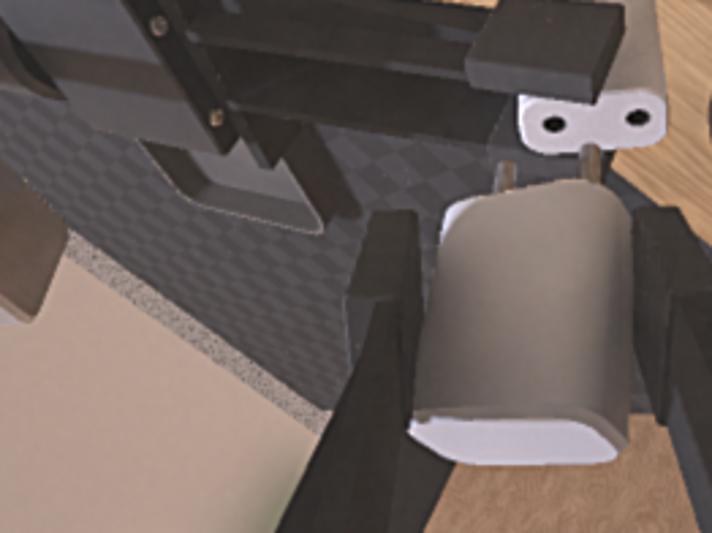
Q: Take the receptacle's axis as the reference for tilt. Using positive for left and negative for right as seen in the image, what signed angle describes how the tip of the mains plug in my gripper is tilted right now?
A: -5°
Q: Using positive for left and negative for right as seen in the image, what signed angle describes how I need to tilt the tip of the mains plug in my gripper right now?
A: 5°
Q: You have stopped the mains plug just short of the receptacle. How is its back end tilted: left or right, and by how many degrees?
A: Left, 5°
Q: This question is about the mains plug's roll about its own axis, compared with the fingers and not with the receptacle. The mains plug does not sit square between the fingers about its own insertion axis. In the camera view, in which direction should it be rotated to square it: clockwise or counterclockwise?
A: Clockwise
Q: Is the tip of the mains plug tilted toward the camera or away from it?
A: toward
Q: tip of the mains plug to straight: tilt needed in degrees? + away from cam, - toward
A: +3°
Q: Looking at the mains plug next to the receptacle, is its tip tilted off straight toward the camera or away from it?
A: Its tip is tilted off toward the camera.
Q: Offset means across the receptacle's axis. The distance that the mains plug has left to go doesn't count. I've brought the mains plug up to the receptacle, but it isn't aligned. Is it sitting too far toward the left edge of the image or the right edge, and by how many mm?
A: The left edge, 10 mm
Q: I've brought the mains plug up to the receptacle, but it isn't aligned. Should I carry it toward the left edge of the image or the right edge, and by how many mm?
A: The right edge, 10 mm
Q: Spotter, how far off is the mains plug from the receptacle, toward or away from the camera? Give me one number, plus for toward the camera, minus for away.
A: +9 mm
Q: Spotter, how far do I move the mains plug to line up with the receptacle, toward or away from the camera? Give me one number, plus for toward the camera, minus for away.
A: -9 mm
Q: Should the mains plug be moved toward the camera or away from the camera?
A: away from the camera
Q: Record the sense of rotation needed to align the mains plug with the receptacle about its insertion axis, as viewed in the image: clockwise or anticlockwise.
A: clockwise
